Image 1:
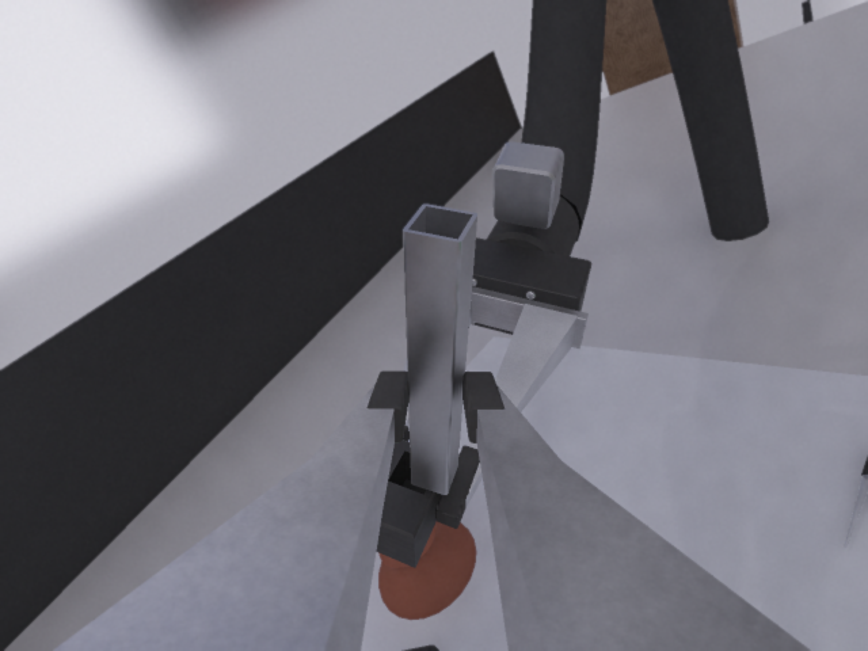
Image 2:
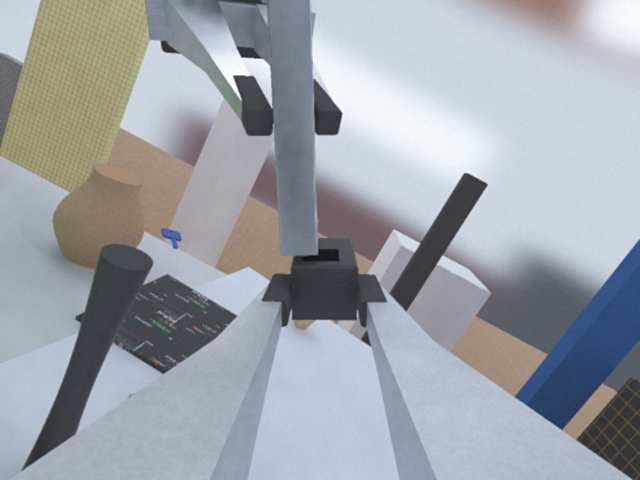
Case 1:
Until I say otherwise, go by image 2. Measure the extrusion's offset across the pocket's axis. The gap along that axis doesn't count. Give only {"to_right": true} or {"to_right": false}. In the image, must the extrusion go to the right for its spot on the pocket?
{"to_right": true}

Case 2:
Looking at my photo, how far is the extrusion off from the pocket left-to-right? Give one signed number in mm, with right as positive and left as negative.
-9 mm

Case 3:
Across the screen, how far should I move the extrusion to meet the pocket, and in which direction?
9 mm to the right

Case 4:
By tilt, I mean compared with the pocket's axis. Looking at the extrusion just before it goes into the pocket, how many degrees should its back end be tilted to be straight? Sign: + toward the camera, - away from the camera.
+2°

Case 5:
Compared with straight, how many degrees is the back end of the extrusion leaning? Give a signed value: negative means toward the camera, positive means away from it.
+2°
